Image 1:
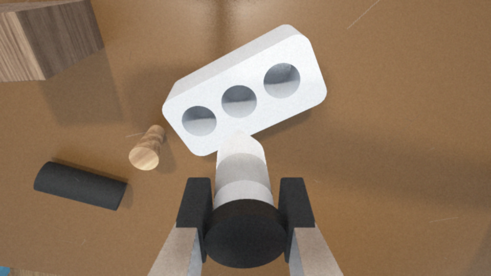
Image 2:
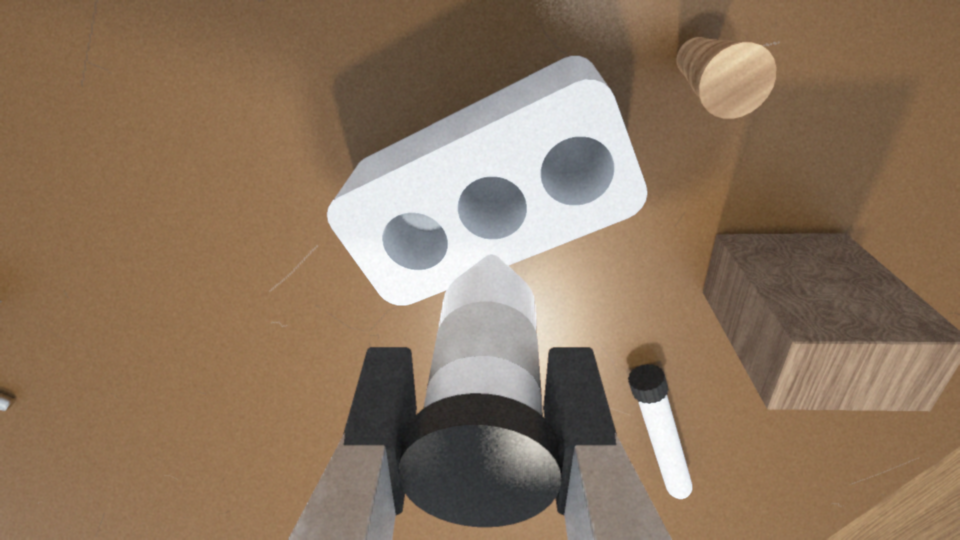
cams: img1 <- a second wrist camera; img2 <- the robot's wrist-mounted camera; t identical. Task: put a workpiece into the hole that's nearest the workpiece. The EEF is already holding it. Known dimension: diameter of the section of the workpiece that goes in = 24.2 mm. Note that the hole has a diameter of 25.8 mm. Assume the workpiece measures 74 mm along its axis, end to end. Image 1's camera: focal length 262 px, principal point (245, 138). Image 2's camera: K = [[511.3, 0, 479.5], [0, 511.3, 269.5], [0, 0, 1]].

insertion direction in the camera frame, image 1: [-0.05, -0.53, 0.85]
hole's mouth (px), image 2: (492, 209)
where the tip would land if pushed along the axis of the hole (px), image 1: (237, 104)
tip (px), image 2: (491, 262)
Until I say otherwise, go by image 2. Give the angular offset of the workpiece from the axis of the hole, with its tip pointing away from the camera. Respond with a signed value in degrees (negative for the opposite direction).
0
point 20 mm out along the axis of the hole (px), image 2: (490, 234)
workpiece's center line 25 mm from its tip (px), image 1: (241, 159)
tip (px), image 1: (239, 134)
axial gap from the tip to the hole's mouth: 41.1 mm
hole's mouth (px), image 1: (239, 102)
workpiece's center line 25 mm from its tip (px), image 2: (488, 313)
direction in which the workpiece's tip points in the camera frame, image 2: [0.05, -0.54, 0.84]
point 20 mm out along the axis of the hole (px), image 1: (240, 114)
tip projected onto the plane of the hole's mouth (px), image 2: (495, 204)
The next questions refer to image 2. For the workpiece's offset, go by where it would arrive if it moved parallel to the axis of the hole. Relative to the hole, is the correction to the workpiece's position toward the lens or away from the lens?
Away from the lens
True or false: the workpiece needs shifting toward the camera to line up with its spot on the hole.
False
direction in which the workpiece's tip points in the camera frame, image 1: [-0.05, -0.53, 0.85]
